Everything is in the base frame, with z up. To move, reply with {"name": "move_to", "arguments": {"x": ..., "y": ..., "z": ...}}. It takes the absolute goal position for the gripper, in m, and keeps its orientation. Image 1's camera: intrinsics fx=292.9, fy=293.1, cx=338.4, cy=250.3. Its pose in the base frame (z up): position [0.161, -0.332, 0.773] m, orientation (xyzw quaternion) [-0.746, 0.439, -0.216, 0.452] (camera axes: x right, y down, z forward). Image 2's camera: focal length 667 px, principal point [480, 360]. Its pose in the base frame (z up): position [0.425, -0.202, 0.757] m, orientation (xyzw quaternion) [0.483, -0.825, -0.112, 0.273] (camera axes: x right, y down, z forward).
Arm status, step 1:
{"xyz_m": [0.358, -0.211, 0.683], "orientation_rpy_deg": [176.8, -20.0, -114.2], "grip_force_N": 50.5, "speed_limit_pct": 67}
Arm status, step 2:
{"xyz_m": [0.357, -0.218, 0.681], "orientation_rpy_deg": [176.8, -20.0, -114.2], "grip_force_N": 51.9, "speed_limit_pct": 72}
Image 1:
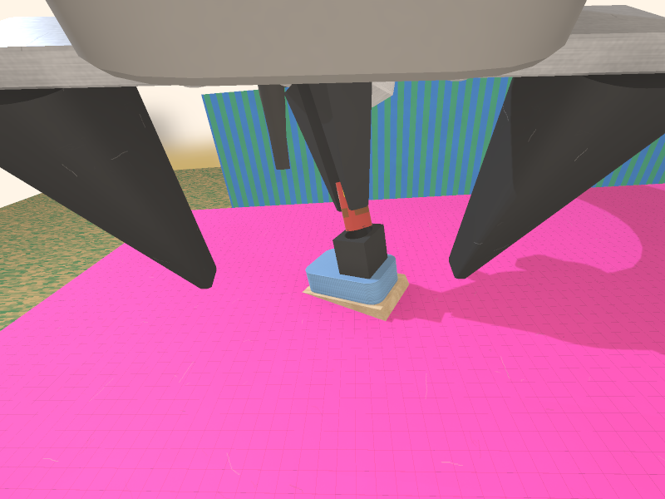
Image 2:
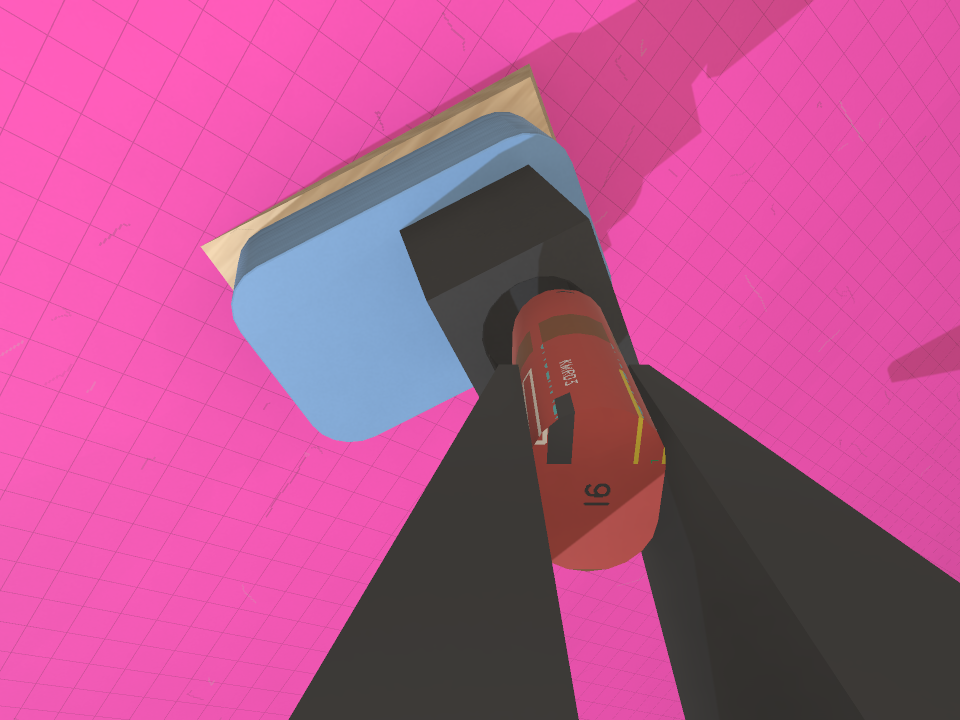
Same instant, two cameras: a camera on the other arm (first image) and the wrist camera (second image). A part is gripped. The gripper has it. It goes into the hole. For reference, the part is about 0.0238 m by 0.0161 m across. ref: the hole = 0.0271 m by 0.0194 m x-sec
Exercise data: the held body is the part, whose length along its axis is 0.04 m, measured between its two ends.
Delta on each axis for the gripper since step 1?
[-0.001, -0.007, -0.002]
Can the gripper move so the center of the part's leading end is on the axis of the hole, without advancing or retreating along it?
{"name": "move_to", "arguments": {"x": 0.357, "y": -0.217, "z": 0.681}}
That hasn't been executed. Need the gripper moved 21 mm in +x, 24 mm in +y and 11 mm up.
{"name": "move_to", "arguments": {"x": 0.378, "y": -0.194, "z": 0.692}}
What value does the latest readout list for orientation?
[176.8, -20.0, -114.2]
